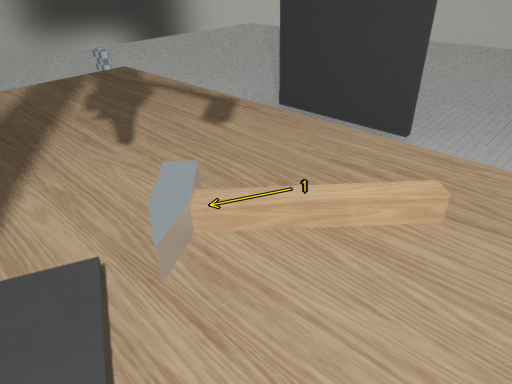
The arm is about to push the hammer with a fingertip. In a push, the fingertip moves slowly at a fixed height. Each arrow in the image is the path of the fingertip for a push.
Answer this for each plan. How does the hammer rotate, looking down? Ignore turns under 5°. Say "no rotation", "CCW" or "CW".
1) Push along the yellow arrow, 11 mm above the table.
CW
